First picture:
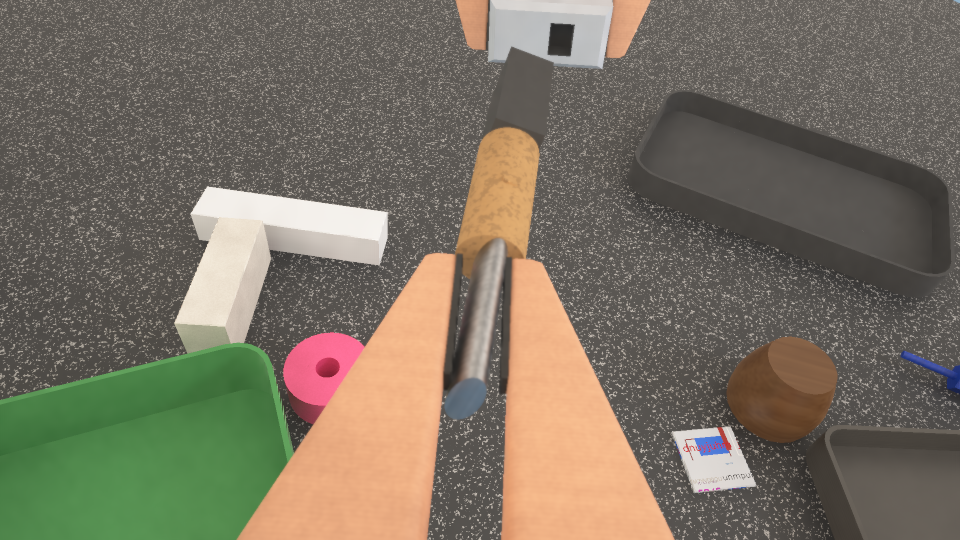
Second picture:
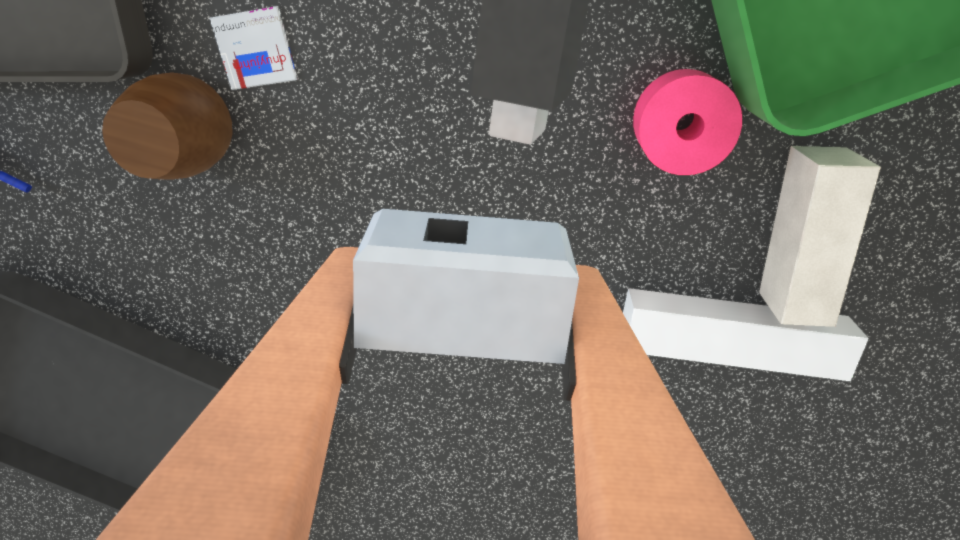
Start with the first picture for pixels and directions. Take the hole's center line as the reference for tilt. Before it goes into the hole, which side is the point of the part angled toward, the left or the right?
It's angled toward the right.
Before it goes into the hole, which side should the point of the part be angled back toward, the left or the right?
It should be angled back toward the left.
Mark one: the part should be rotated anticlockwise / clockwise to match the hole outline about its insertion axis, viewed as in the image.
anticlockwise
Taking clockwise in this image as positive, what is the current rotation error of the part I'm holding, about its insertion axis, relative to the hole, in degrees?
+16.8°
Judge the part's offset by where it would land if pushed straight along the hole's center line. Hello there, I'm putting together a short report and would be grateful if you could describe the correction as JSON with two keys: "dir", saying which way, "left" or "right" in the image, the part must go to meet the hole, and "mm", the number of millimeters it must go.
{"dir": "right", "mm": 9.0}
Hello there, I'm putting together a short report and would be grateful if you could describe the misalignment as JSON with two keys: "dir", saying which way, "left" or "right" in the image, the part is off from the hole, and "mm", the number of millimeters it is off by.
{"dir": "left", "mm": 9.0}
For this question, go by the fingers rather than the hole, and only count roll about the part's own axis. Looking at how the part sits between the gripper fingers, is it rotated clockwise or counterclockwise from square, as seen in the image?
Clockwise
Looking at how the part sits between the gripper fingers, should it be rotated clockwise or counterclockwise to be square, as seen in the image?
Counterclockwise
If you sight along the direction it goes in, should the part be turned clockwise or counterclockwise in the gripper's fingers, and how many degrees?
Counterclockwise, 15.5 degrees
